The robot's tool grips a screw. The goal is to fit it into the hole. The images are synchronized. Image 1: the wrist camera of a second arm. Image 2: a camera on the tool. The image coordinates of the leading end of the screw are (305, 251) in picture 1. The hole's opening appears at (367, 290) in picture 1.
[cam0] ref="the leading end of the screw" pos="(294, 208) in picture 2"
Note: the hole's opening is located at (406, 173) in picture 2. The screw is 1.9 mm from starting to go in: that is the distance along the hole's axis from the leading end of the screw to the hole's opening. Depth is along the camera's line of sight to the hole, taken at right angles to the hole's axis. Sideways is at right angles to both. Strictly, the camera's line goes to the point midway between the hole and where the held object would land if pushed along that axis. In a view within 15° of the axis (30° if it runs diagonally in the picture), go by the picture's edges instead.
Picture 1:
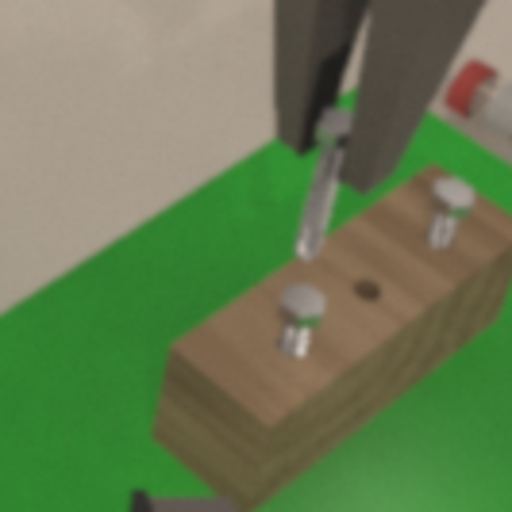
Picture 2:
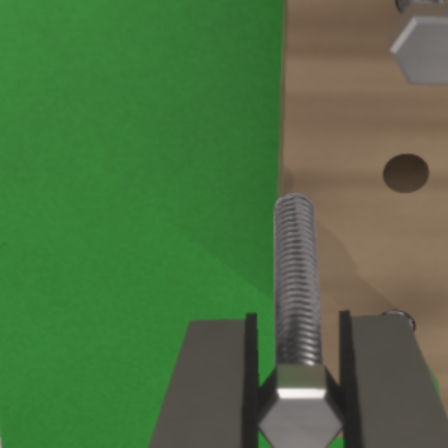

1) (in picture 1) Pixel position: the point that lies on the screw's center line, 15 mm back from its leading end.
(323, 185)
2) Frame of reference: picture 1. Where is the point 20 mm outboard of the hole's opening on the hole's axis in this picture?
(394, 201)
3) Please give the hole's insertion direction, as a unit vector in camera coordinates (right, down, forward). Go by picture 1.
[-0.04, 0.75, 0.66]
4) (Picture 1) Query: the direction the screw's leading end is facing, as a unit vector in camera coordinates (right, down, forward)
[-0.04, 0.75, 0.66]
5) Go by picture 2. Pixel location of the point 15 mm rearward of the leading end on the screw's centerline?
(297, 308)
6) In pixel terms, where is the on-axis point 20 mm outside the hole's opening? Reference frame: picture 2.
(429, 305)
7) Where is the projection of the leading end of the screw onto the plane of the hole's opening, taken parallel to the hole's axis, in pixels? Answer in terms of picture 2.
(293, 197)
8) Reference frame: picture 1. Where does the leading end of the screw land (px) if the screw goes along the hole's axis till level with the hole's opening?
(303, 259)
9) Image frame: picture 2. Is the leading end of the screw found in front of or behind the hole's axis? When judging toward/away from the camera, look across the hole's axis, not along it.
behind
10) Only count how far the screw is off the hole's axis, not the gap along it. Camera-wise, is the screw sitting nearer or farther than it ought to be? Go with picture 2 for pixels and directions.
farther
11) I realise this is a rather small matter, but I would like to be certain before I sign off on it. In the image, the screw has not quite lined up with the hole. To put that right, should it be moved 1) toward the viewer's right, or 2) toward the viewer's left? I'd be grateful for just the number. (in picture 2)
1
